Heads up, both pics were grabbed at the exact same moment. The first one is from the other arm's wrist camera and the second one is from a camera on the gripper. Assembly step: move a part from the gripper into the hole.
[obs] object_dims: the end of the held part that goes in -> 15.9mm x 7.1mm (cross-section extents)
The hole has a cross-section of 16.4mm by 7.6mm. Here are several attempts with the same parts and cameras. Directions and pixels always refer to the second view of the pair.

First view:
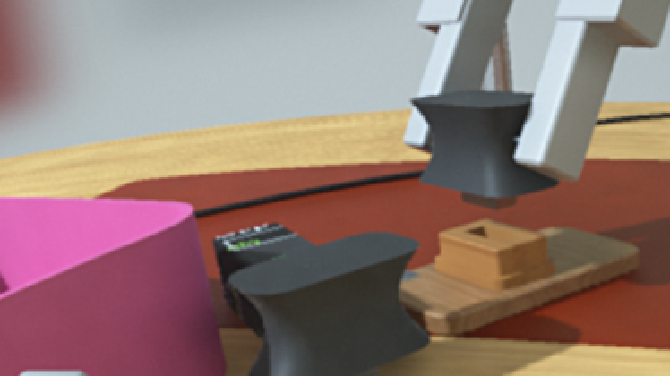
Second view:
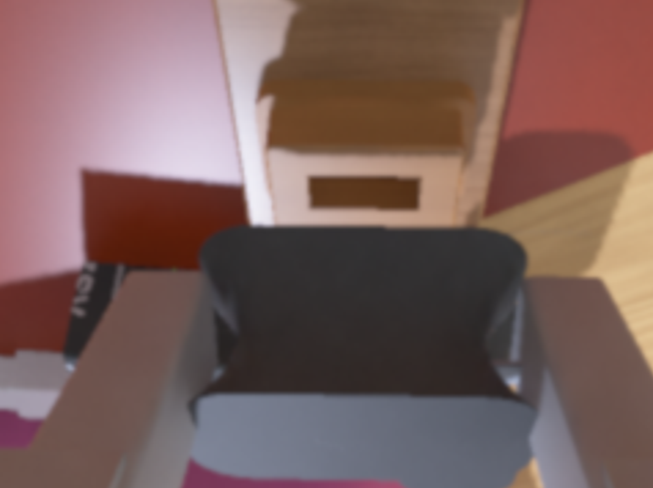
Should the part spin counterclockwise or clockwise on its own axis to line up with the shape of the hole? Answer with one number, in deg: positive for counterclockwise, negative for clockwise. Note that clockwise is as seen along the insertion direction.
0.0
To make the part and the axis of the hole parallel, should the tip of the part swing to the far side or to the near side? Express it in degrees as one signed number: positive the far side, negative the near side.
0.0
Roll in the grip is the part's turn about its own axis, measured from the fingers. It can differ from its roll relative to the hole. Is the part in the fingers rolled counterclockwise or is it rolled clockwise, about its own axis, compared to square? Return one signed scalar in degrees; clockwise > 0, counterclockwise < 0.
0.0
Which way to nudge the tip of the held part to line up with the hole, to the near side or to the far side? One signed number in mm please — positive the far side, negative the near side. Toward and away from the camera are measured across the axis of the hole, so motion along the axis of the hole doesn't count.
0.0
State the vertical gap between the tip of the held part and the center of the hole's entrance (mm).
8.9

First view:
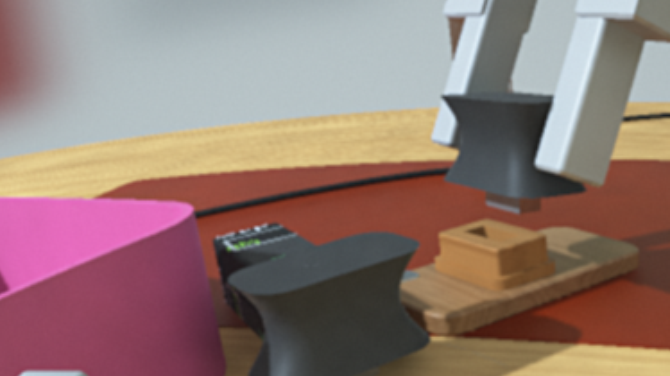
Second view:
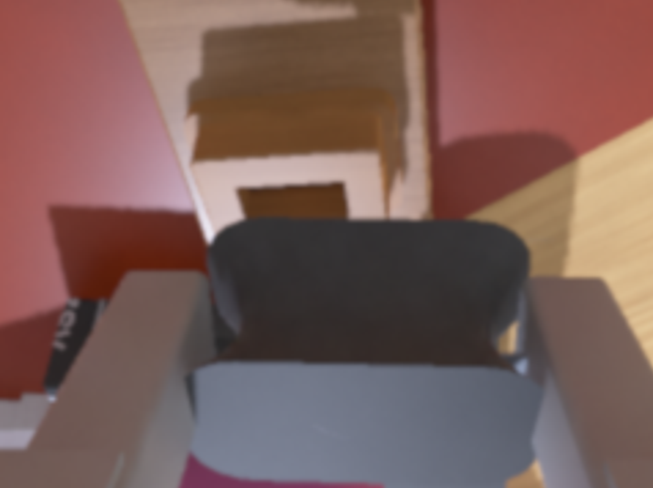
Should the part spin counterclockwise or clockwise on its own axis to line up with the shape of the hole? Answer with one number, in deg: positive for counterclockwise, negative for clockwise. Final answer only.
4.8
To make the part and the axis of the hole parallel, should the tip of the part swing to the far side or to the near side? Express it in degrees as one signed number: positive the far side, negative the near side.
-4.7
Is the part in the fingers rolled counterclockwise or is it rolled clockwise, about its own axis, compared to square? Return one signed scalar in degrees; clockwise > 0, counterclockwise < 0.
-1.3
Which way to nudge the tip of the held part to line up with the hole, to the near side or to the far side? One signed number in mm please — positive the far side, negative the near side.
1.1
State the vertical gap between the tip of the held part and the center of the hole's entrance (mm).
9.6
